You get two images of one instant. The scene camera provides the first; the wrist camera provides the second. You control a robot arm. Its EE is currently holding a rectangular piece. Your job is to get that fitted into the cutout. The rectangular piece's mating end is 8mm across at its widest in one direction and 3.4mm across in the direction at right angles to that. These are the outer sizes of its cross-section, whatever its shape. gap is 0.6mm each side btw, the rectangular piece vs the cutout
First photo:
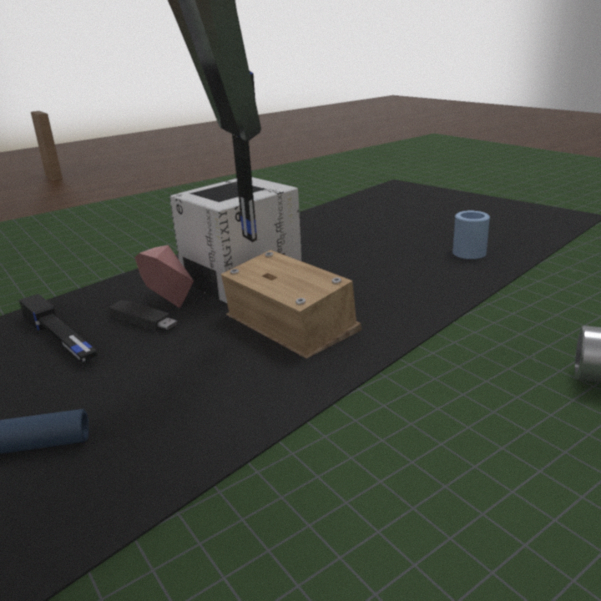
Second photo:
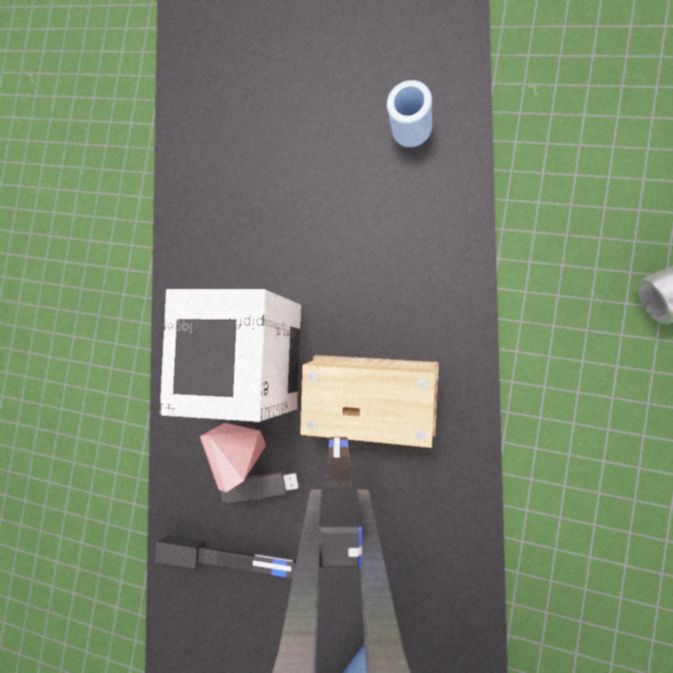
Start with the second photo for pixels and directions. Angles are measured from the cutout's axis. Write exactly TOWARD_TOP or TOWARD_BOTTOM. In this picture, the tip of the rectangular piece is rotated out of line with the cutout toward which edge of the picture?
TOWARD_TOP
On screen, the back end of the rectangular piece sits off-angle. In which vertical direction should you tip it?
Up
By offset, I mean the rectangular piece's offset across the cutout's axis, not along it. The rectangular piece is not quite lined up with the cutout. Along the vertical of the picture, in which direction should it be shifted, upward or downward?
Upward
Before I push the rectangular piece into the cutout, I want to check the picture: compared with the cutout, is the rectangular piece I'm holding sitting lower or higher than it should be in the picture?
lower
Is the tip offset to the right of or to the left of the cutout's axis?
left
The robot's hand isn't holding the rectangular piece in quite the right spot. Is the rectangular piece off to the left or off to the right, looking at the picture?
It's off to the left.
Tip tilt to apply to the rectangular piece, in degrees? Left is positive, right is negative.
-12.7°
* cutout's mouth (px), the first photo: [269, 276]
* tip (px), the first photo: [249, 238]
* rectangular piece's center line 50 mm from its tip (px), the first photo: [241, 145]
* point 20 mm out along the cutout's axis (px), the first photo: [263, 242]
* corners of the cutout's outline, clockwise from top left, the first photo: [260, 276], [267, 272], [278, 277], [271, 280]
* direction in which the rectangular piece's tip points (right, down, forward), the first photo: [0.02, 0.75, 0.66]
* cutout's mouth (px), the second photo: [351, 411]
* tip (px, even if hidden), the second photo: [338, 439]
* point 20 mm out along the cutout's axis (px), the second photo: [342, 421]
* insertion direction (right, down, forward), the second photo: [0.22, -0.06, 0.97]
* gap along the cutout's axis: 25 mm
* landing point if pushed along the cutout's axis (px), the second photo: [349, 426]
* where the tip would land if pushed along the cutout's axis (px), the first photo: [258, 282]
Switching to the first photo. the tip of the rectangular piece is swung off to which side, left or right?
left
